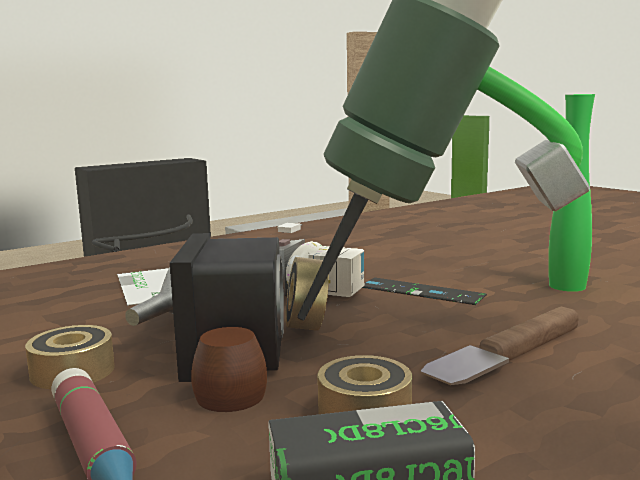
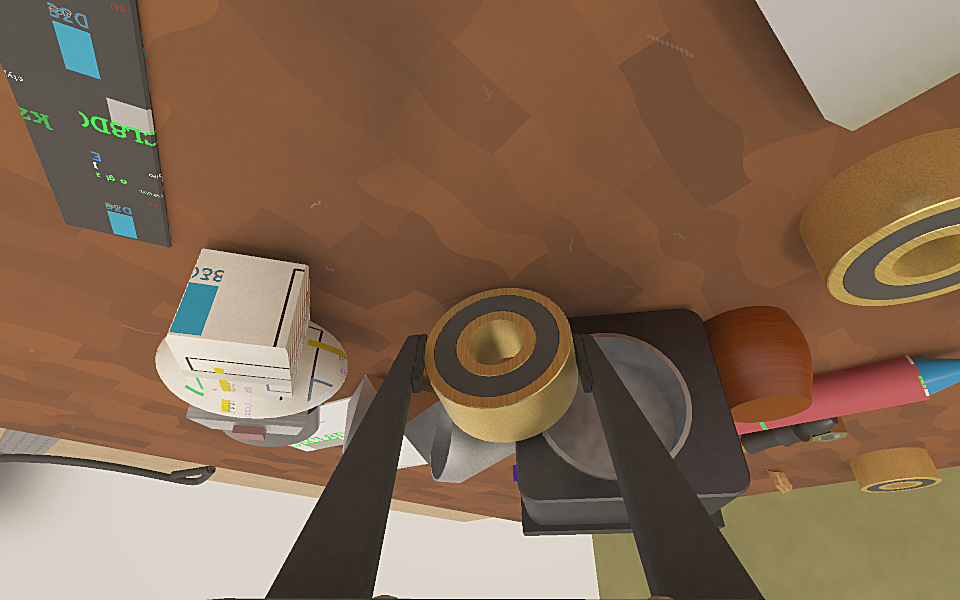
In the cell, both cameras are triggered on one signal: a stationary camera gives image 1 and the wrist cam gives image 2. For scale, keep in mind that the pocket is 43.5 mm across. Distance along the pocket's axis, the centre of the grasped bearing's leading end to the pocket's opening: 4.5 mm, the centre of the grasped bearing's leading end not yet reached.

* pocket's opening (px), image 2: (610, 399)

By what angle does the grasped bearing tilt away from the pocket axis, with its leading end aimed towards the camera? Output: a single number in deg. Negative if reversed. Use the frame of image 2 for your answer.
10

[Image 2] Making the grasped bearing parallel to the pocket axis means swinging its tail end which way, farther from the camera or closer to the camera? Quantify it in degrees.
closer, 10°
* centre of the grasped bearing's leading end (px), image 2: (508, 378)
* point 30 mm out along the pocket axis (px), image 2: (619, 355)

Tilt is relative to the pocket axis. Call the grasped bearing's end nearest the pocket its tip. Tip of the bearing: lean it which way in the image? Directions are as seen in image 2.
Left

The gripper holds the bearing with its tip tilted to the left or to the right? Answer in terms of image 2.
The tip is tilted to the right.
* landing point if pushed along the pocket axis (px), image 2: (509, 384)

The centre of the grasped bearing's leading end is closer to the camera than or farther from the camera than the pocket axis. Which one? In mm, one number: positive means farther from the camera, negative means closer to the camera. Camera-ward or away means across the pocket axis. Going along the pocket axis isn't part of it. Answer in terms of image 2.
5
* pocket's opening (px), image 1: (281, 296)
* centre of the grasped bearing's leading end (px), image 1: (291, 291)
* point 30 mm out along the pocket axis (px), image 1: (335, 294)
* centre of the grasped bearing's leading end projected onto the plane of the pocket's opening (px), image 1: (283, 291)
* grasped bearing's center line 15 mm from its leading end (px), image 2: (498, 349)
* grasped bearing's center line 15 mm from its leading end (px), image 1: (315, 294)

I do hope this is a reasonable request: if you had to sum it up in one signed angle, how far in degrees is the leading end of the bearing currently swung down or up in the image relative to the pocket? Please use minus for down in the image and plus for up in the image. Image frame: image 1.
+8°

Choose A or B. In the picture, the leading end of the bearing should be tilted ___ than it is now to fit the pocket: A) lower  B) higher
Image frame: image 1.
A
